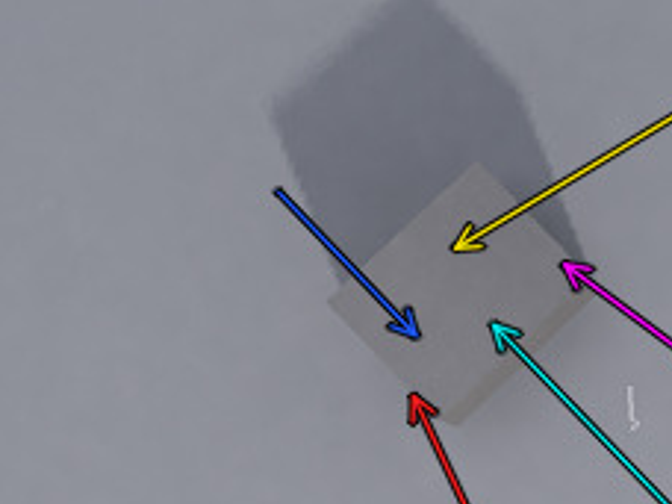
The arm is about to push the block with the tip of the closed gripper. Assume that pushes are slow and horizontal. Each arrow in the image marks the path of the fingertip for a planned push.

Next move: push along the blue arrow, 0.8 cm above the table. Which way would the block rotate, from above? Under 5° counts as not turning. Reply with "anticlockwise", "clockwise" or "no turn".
anticlockwise
